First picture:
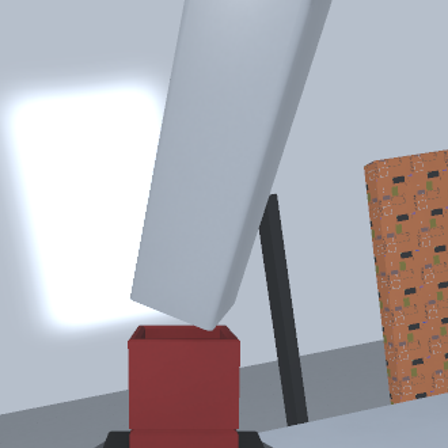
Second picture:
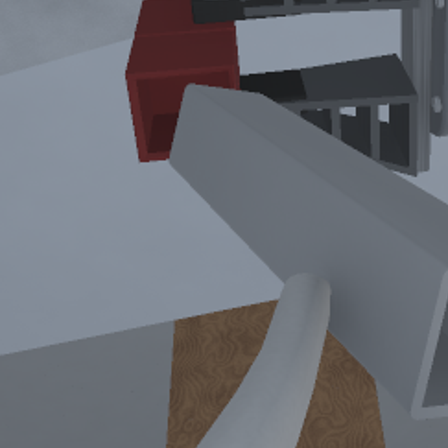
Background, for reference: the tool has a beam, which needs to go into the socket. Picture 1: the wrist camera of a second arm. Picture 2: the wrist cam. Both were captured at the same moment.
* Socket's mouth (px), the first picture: [183, 331]
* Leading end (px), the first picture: [185, 300]
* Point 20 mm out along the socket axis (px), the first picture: [183, 251]
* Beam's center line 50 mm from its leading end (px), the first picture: [249, 48]
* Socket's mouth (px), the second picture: [185, 115]
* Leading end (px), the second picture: [217, 128]
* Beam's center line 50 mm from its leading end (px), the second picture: [303, 196]
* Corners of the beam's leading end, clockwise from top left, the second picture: [186, 83], [265, 94], [247, 172], [167, 165]
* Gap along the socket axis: 8 mm
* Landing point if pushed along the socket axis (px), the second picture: [217, 111]
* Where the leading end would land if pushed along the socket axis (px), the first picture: [185, 336]

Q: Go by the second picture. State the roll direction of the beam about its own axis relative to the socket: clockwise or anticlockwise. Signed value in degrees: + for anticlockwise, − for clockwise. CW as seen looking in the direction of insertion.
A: -20.7

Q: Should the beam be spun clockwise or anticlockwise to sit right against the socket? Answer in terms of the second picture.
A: anticlockwise

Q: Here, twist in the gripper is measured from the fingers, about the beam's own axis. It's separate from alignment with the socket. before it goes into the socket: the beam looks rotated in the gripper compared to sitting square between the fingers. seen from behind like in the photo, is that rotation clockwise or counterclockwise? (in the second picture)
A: clockwise

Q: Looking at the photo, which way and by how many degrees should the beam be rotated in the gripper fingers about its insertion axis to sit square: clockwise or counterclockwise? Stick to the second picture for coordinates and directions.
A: counterclockwise, 16.0°

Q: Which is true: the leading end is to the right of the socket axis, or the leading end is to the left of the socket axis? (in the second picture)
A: Right

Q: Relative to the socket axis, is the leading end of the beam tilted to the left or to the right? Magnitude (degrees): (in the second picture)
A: Left, 18.2°

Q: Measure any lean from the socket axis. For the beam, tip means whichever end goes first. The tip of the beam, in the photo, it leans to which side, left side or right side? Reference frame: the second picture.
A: left

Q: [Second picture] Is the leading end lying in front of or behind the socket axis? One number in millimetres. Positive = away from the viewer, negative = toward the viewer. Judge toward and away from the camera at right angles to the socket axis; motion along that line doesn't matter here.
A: -1

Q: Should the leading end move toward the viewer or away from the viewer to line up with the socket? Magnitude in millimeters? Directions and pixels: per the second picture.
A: Away, 1 mm

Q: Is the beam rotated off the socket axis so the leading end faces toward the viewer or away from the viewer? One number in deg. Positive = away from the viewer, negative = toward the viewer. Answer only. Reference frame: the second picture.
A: 16.2

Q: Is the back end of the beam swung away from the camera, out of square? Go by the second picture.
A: No

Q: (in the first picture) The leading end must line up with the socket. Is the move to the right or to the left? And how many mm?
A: 0 mm
